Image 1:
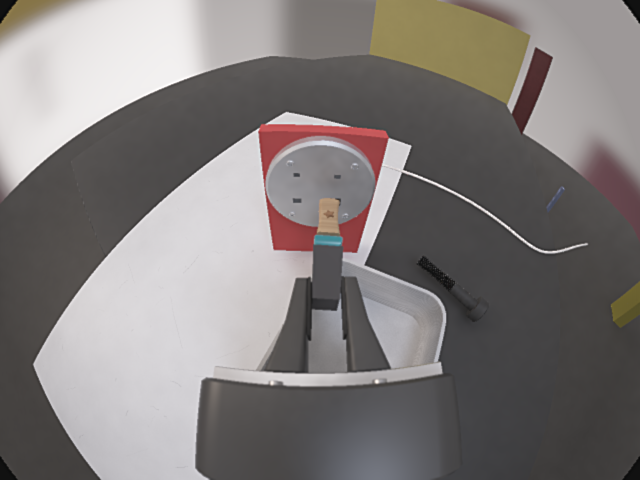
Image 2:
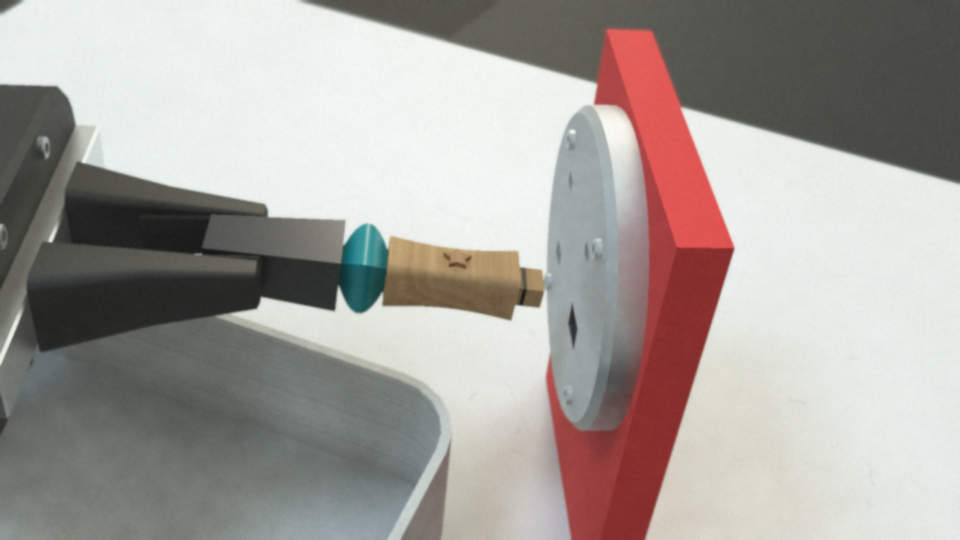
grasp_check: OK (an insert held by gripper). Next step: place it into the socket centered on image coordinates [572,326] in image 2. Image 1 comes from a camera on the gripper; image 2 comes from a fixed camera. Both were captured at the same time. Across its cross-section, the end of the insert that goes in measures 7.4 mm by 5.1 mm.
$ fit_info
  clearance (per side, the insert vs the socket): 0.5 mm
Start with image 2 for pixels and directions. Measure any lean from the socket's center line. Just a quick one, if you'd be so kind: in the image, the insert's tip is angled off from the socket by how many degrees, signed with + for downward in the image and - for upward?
+5.8°
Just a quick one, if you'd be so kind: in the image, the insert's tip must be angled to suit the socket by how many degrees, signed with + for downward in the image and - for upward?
-5.8°
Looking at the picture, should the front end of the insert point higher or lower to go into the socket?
higher
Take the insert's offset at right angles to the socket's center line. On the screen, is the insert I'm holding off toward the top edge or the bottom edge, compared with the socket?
top
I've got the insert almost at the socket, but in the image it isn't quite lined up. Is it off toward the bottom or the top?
top
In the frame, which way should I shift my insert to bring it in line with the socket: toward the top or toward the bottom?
bottom
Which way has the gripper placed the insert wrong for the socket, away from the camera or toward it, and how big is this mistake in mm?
Toward the camera, 2 mm.
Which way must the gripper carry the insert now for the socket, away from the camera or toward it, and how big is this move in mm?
Away from the camera, 2 mm.
